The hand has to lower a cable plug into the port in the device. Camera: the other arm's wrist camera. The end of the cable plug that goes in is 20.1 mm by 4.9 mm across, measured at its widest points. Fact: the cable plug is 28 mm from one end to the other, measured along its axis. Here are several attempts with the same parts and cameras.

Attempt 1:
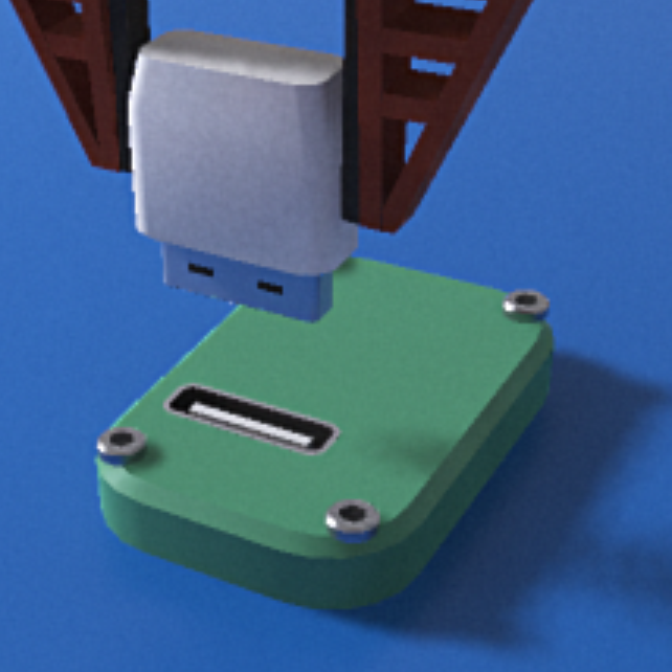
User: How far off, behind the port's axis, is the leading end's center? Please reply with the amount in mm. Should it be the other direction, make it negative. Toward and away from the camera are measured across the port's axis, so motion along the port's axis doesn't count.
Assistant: 0.0
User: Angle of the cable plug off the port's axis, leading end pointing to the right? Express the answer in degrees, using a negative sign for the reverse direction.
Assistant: 0
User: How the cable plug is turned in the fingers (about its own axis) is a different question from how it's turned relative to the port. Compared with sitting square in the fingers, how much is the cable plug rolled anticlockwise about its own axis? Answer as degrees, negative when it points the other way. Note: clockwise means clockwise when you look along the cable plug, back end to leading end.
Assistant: 0
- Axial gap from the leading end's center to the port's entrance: 17.1 mm

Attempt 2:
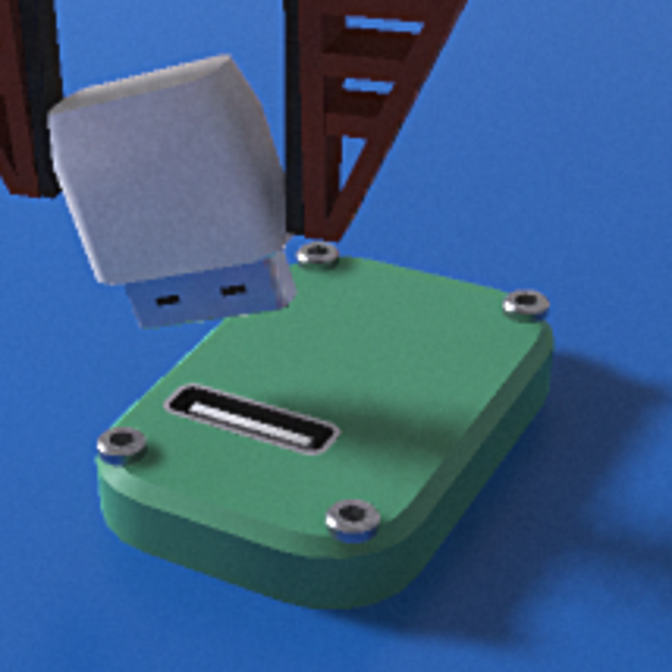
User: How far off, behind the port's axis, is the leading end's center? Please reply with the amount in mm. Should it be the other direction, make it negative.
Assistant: 5.1
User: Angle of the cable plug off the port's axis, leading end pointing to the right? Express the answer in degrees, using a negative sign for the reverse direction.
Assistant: 16
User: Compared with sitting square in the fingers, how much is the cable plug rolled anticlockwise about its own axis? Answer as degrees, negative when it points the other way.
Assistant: 0
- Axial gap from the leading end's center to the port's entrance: 12.0 mm

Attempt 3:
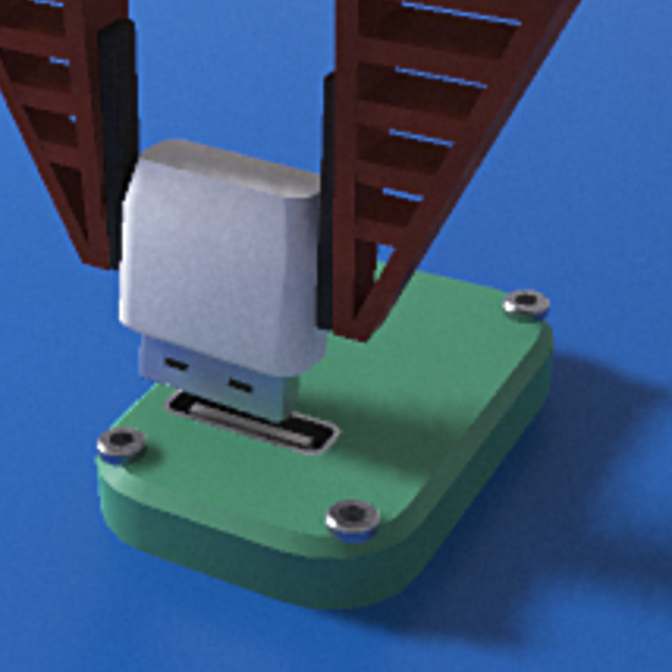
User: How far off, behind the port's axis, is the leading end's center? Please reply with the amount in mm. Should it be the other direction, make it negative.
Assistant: 2.1
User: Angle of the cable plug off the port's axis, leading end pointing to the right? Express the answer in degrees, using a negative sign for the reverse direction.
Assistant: -6
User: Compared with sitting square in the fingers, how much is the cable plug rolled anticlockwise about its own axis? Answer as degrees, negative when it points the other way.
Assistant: 0
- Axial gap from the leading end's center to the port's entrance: 2.5 mm
